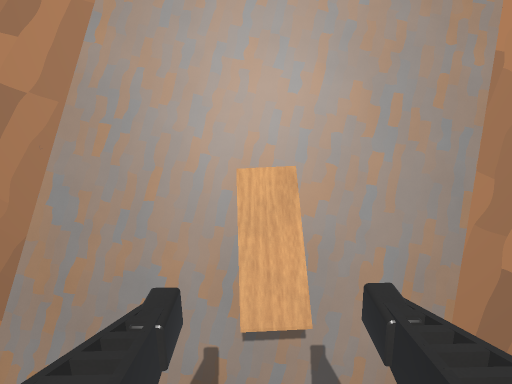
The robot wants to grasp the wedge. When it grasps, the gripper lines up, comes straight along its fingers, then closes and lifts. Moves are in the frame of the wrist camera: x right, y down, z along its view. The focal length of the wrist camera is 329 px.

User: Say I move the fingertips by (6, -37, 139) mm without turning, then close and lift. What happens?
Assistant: It's held firmly, and lifts cleanly.

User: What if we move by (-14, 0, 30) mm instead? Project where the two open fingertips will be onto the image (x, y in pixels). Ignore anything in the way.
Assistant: (166, 283) and (310, 280)

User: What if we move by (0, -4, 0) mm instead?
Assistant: (182, 295) and (362, 291)

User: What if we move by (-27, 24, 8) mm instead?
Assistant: (116, 360) and (285, 357)

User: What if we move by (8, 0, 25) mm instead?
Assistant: (214, 286) and (363, 283)

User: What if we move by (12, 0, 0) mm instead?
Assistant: (216, 306) and (396, 302)

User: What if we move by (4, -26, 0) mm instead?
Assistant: (194, 235) and (374, 231)

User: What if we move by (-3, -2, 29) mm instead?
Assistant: (190, 279) and (335, 276)

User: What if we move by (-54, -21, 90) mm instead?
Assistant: (128, 224) and (230, 222)
